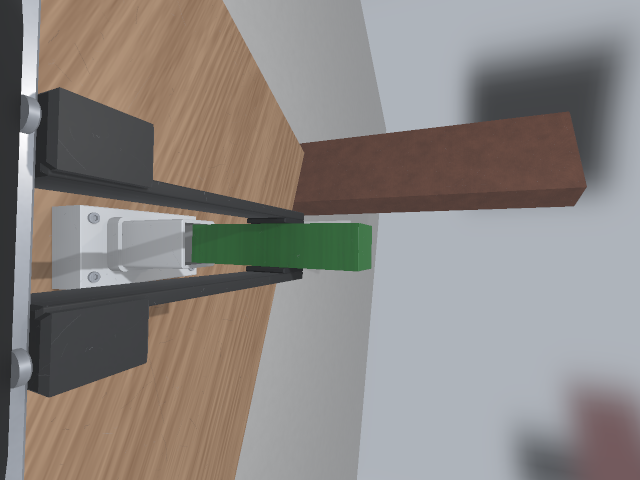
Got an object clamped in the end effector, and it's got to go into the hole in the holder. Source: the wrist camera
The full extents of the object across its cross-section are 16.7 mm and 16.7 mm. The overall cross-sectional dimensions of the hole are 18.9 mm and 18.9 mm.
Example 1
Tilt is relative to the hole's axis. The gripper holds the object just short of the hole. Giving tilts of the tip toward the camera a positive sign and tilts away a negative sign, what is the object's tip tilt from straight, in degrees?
-4°
